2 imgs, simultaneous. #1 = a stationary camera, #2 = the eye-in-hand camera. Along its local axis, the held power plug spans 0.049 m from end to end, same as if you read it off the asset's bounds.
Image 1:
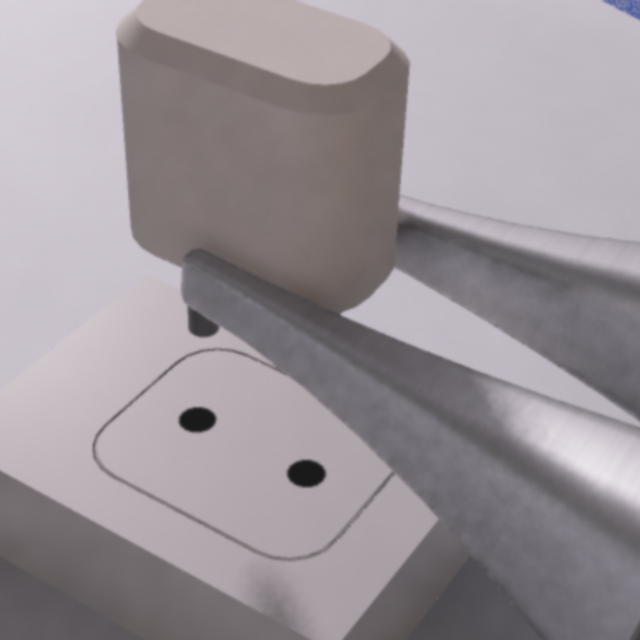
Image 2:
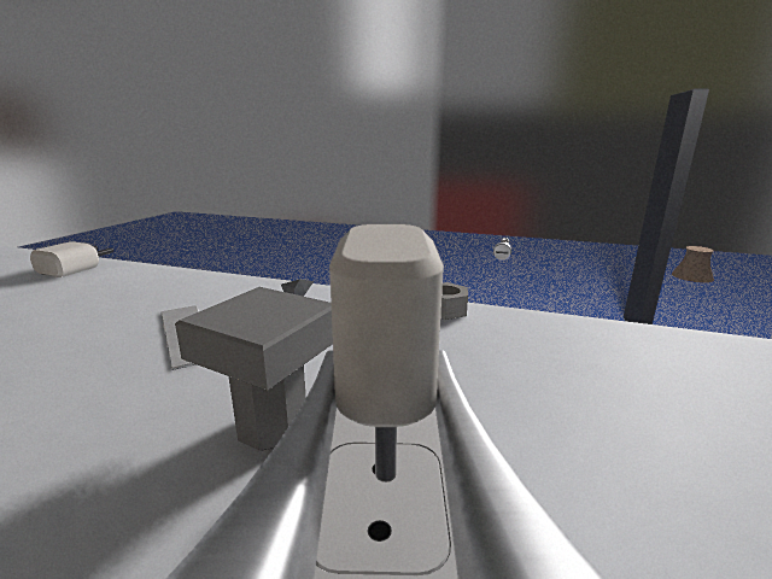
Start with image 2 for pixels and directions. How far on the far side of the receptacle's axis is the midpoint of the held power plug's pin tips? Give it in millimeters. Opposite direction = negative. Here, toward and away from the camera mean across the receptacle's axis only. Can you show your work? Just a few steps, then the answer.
Image 2: tip at [385, 445], receptacle at [380, 497]
Image 1: tip at [261, 355], receptacle at [251, 446]
Let g be the gap along the axis, d the offset away from image 2's camera, and s the offset to the right in image 2
s ≈ 1.2 mm
In image 2 it looks 10.9 mm out along the axis: 0.69 g + 0.72 d - 0.01 s = 10.9
In image 1 it looks 1.5 mm across the axis (right is positive): -0.83 d + 0.56 s = 1.5
Solving: g = 16.9 mm, d = -1.0 mm
Final answer: -1.0
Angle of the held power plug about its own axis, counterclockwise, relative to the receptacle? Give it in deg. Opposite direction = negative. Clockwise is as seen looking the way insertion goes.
1
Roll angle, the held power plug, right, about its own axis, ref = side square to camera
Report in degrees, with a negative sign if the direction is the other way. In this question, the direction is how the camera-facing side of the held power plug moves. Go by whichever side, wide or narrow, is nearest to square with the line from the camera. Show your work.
Across its tip, its midline runs from [376, 445] to [394, 445]
Square to the camera, that would run from [376, 445] to [394, 445]
So it's rolled about 0°
Final answer: 0
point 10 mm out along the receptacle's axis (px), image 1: [250, 394]
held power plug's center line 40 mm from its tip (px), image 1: [262, 97]
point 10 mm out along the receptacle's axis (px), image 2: [380, 465]
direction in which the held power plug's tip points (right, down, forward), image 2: [0.00, 0.94, 0.35]
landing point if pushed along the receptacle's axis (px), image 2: [385, 500]
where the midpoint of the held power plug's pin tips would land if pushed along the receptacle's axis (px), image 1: [261, 444]
